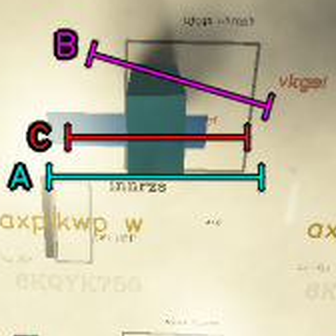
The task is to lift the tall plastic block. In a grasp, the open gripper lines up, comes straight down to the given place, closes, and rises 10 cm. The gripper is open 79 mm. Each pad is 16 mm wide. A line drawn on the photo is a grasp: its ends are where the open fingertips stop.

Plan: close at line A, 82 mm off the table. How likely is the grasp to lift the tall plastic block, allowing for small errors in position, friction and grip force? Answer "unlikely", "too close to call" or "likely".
unlikely
